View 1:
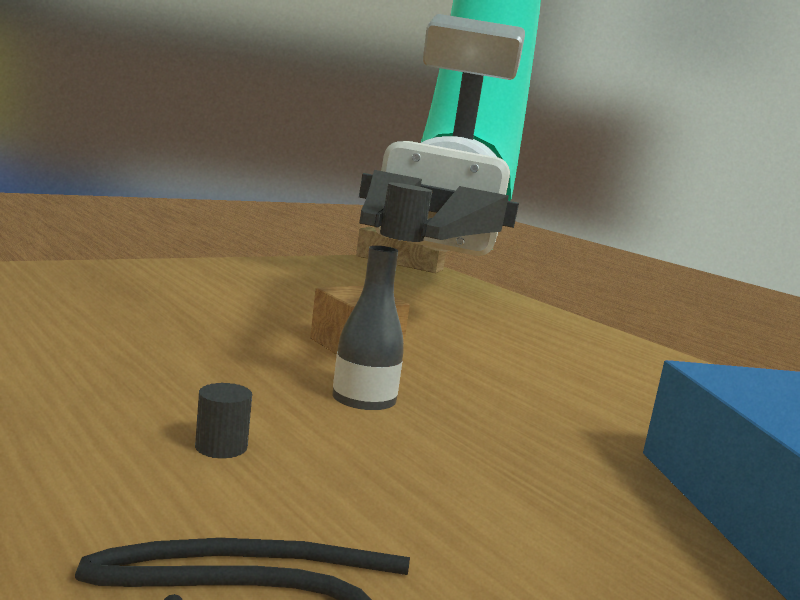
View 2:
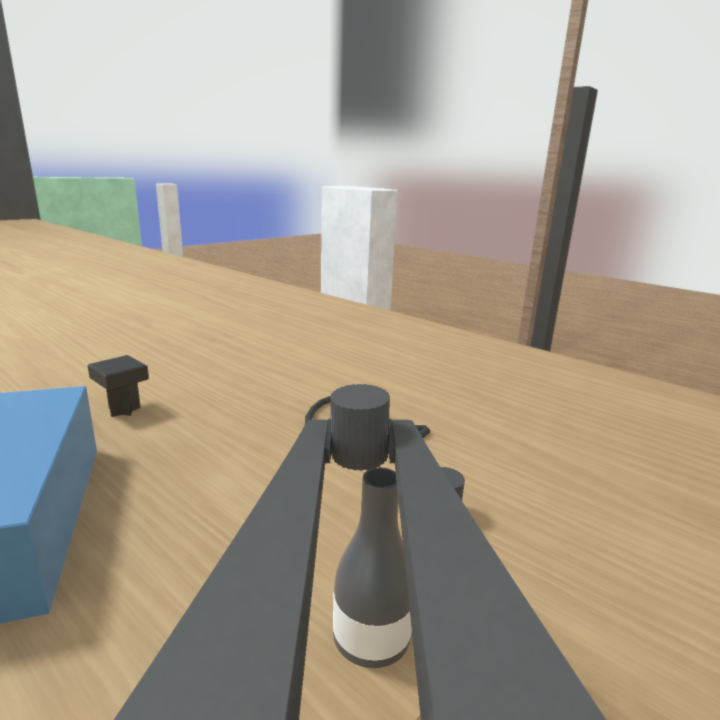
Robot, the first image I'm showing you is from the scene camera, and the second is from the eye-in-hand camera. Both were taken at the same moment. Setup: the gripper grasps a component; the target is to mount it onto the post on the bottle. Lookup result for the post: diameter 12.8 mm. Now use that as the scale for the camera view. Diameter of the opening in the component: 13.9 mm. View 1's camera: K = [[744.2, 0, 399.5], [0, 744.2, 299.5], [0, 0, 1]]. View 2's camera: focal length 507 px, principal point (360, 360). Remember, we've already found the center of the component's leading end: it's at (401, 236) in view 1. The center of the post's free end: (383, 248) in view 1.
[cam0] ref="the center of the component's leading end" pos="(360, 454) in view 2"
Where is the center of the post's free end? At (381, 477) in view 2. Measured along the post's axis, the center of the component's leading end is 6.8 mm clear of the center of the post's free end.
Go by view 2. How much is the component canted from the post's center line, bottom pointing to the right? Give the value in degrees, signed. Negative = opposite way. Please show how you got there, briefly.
Bottom at (360, 454)
20 mm back along its center line: (360, 400)
If it were straight, that would be at (362, 400)
The difference has a component of 2.4 px to the left
At about 3.15 px/mm, that's 2.4 / 3.15 = 0.8 mm
Its back end leans asin(0.8 / 20) = 2° that way, so its bottom points to the right
Answer: +2

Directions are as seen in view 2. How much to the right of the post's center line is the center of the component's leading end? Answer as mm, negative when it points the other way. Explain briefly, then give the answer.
Bottom at (360, 454), post at (381, 477)
Gap along the axis ≈ 6.8 mm
Pushed straight on, it lands at (359, 472)
Its miss has a component of 22.5 px to the left
Scale that way ≈ 3.0 px/mm
Offset = 22.5 / 3.0 = 7.5 mm
Answer: -7.5

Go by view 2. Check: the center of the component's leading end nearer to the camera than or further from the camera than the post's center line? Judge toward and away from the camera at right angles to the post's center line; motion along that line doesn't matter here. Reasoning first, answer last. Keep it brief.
View 2: bottom at (360, 454), post at (381, 477)
View 1: bottom at (401, 236), post at (383, 248)
Let g be the gap along the axis, d the offset away from view 2's camera, and s the offset to the right in view 2
s ≈ -7.5 mm
In view 2 it looks 6.8 mm out along the axis: 0.83 g + 0.56 d + 0.01 s = 6.8
In view 1 it looks 5.9 mm out along the axis: 0.98 g - 0.18 d + 0.04 s = 5.9
Solving: g = 6.7 mm, d = 2.3 mm
Answer: further
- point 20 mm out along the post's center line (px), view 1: (389, 202)
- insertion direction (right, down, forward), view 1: [-0.13, 0.96, 0.24]
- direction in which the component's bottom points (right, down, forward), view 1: [-0.17, 0.96, 0.24]
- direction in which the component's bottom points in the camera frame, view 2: [0.00, 0.93, 0.36]
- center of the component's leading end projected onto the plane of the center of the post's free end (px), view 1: (399, 252)
